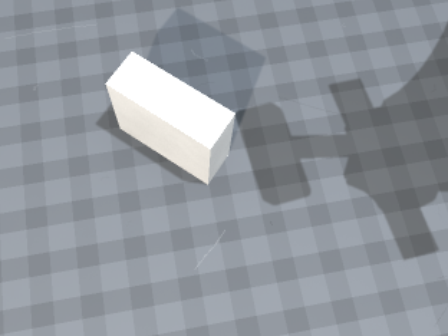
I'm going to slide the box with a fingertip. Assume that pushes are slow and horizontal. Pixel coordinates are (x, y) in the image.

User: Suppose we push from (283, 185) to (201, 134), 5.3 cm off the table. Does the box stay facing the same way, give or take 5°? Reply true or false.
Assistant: true
